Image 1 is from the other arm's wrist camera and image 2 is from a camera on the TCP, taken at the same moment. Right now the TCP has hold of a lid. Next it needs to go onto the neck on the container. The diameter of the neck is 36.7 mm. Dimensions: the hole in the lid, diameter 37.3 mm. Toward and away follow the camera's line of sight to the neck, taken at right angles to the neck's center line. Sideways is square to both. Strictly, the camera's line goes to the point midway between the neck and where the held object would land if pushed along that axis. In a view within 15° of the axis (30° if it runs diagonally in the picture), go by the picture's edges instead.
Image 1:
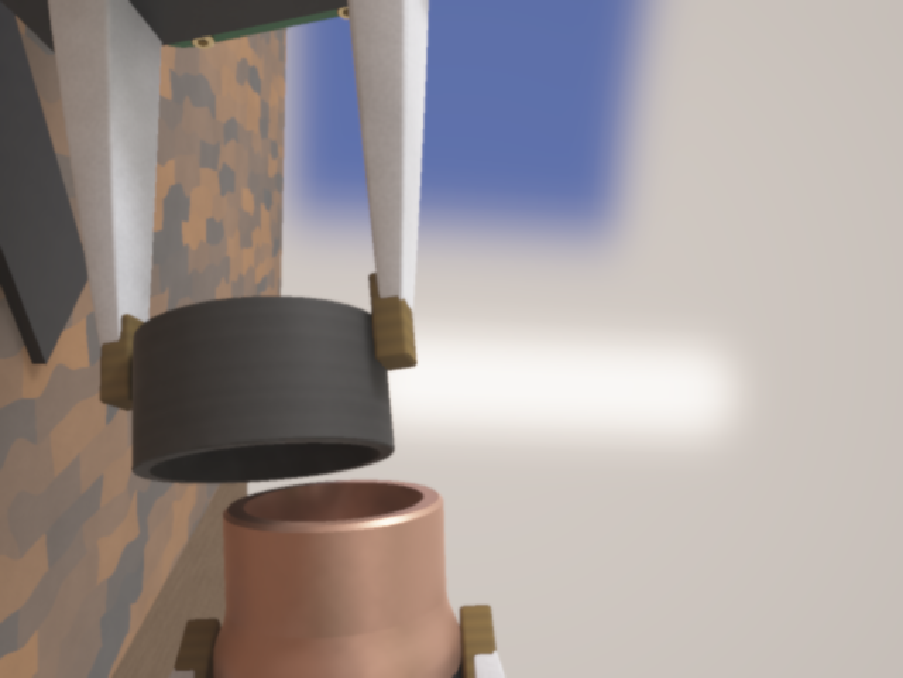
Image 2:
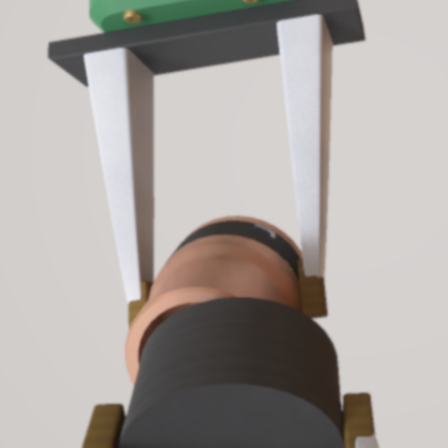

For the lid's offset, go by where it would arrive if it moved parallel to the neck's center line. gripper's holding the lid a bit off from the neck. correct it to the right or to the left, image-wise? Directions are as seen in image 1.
to the right
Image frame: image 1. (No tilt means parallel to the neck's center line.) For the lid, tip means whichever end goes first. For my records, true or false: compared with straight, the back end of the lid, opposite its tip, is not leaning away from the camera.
False
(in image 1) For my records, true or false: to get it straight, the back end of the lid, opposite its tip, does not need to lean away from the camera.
True
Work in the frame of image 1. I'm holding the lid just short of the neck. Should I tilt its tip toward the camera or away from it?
Away from the camera.
